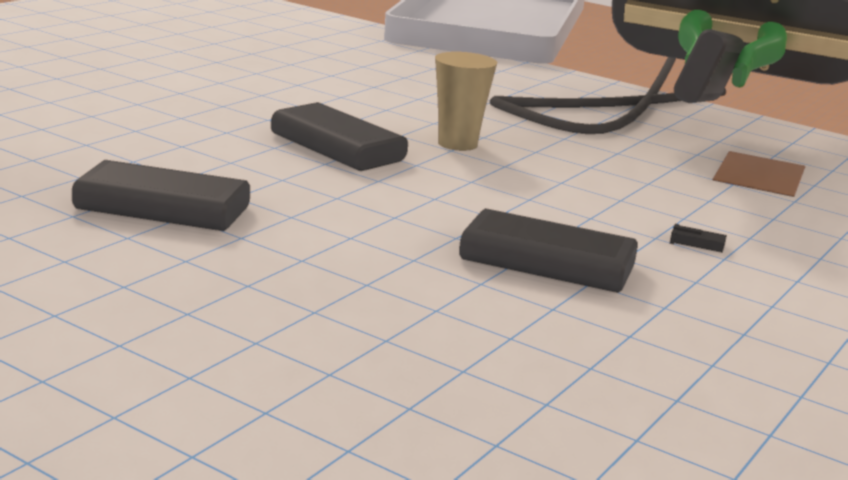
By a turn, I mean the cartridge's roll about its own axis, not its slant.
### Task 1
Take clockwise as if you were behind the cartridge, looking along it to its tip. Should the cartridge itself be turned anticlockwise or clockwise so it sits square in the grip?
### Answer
clockwise
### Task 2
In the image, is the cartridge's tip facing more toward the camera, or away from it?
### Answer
toward
